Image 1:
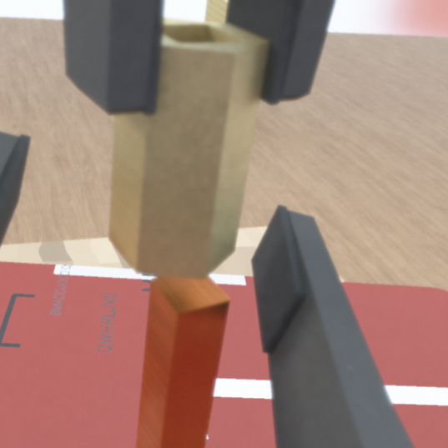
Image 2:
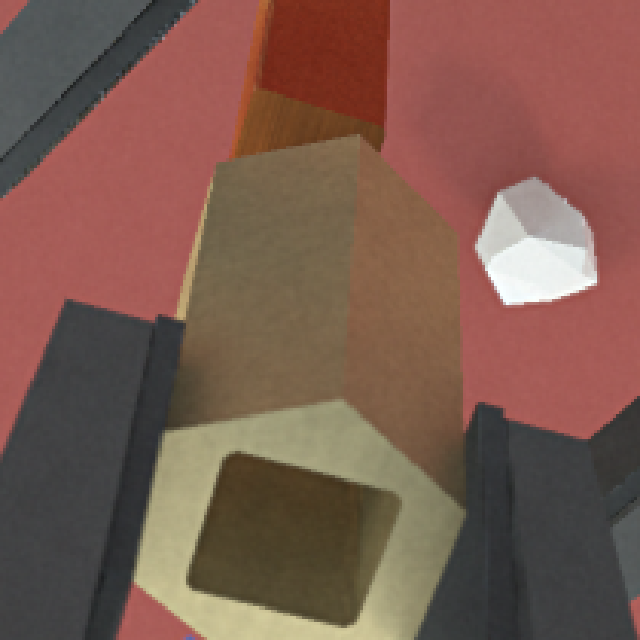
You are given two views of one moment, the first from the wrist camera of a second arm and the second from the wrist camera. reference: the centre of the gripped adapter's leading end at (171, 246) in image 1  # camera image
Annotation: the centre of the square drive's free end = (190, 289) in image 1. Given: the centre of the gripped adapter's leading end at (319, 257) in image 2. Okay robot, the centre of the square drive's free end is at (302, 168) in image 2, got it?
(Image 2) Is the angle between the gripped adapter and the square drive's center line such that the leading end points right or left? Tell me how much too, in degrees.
0°

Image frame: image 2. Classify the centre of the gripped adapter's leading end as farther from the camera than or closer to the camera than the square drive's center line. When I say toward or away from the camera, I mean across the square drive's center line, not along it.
Farther

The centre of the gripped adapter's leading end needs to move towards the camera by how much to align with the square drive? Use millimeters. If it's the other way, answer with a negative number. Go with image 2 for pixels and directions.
+4.3

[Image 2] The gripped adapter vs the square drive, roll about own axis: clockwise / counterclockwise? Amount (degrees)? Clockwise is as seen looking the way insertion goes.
1° counterclockwise
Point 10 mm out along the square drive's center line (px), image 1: (195, 248)
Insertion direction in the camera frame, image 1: [-0.11, 0.87, 0.48]
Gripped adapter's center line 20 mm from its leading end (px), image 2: (308, 375)
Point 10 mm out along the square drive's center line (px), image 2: (296, 218)
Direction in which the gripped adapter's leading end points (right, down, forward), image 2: [-0.01, -0.59, 0.81]
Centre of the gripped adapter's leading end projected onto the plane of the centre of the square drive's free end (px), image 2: (323, 213)
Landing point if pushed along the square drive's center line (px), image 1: (168, 282)
